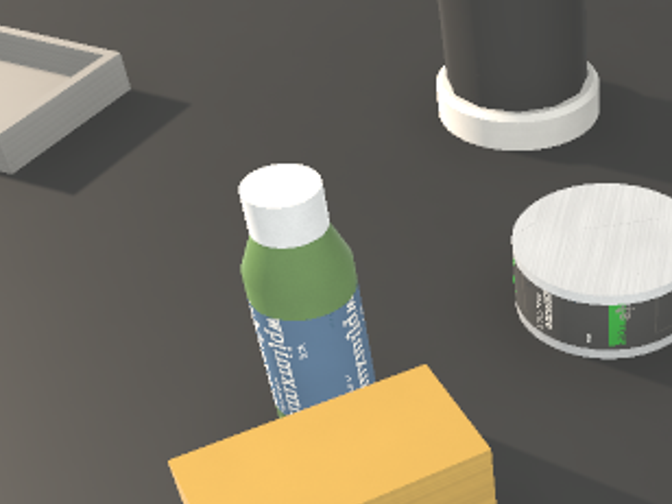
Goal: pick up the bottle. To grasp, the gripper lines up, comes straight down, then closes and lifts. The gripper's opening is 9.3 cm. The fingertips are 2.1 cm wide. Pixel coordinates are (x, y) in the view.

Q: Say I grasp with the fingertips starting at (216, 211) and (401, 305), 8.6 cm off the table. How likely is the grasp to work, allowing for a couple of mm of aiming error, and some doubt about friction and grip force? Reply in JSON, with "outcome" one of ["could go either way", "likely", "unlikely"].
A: {"outcome": "likely"}
